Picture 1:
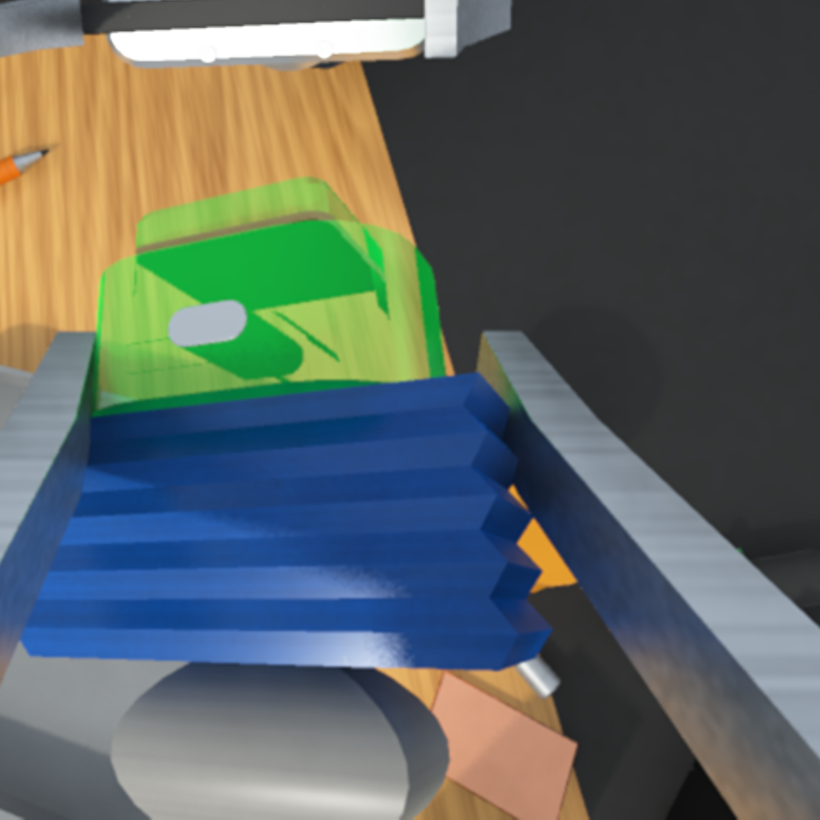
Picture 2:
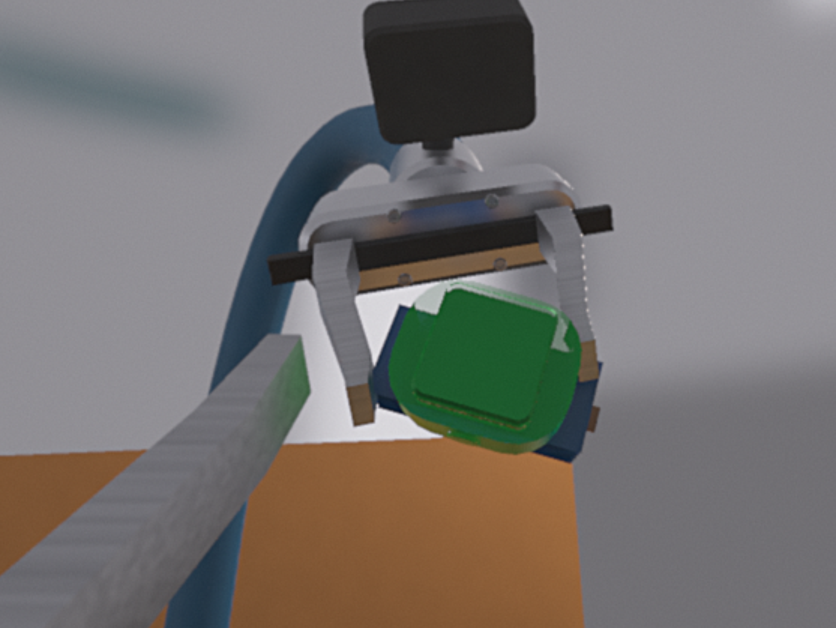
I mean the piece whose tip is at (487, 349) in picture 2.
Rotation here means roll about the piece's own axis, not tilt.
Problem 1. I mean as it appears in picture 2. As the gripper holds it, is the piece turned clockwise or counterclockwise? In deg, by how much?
clockwise, 27°
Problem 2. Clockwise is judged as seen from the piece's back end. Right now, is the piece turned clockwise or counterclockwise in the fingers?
counterclockwise
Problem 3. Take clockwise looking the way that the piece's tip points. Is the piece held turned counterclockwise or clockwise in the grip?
counterclockwise
